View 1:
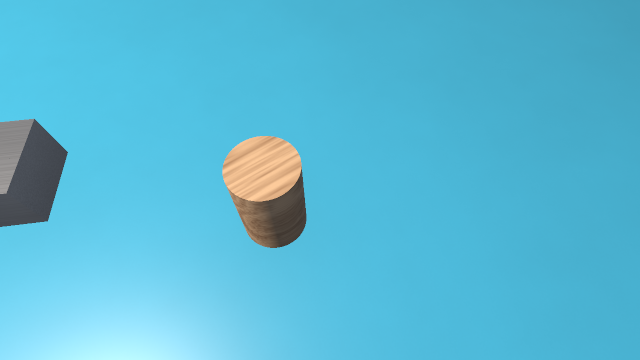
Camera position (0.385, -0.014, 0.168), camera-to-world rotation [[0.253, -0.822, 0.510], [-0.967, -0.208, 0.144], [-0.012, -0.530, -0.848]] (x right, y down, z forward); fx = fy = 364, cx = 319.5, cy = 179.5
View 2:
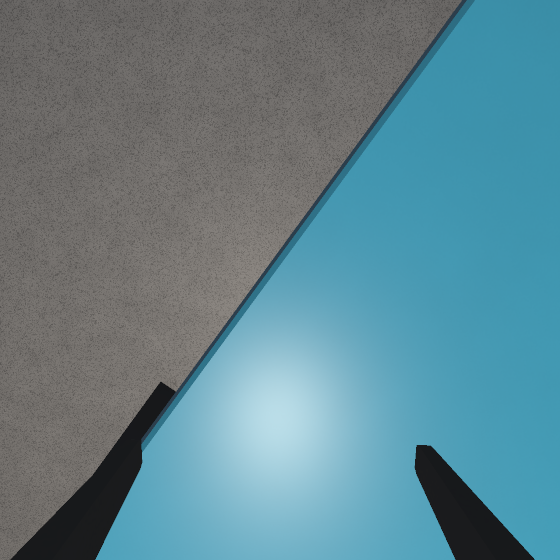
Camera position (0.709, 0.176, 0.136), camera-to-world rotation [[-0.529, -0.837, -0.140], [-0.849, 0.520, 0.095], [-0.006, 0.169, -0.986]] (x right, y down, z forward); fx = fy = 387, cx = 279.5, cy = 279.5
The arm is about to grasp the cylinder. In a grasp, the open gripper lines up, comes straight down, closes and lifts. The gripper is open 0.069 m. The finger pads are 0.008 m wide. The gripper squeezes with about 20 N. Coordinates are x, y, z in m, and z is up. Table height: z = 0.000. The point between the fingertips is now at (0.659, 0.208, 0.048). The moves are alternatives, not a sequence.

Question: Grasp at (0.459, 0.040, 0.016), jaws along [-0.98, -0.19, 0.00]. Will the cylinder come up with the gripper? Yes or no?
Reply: Yes

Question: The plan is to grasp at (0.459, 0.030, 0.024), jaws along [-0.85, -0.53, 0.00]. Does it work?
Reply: Yes.

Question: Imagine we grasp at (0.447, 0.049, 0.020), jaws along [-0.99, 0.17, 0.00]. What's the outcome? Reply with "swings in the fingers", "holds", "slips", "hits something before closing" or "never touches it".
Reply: slips

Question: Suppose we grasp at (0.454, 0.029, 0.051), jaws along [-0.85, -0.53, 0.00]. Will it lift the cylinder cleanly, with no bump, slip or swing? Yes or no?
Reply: No

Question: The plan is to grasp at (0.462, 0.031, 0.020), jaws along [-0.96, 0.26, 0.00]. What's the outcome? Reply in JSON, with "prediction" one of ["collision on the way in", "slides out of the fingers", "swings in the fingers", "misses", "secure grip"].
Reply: {"prediction": "secure grip"}

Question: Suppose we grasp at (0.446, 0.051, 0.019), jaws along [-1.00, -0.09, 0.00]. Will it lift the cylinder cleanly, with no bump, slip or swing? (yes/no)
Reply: no

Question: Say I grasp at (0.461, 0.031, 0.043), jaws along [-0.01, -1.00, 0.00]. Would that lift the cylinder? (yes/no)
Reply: yes

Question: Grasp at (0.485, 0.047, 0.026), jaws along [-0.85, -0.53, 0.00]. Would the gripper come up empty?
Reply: Yes.

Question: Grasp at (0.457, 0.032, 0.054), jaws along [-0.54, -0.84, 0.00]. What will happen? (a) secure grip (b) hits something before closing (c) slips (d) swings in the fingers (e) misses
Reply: e
